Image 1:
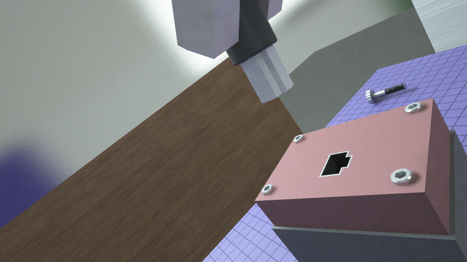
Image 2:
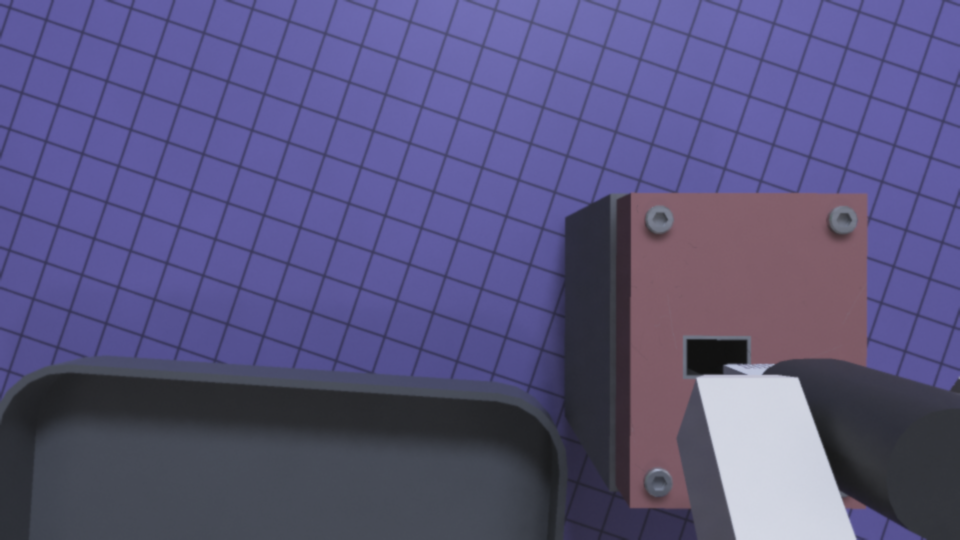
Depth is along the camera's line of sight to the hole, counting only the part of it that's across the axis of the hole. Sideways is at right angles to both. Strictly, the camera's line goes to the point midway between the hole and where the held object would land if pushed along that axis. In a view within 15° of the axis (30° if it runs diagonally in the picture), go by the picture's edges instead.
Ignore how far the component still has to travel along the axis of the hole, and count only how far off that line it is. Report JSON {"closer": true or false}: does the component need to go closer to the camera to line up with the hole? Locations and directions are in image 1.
{"closer": false}
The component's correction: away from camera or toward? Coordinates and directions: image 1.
Away from the camera.
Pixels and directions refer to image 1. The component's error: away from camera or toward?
Toward the camera.
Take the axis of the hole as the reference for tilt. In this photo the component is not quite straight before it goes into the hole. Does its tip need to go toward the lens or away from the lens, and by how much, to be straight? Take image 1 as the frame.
Away from the lens, 3°
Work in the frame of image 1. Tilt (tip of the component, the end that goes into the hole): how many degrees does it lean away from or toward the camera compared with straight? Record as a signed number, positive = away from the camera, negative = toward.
-3°
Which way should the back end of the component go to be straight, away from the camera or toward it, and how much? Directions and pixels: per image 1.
Toward the camera, 3 degrees.
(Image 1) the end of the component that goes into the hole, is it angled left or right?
left
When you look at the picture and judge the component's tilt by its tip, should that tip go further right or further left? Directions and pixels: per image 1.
The tip should go further right.
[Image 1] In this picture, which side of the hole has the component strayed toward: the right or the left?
It has strayed toward the left.
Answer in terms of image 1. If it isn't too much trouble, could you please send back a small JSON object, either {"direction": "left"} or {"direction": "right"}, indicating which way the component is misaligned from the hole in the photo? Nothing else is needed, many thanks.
{"direction": "left"}
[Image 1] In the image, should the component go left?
No
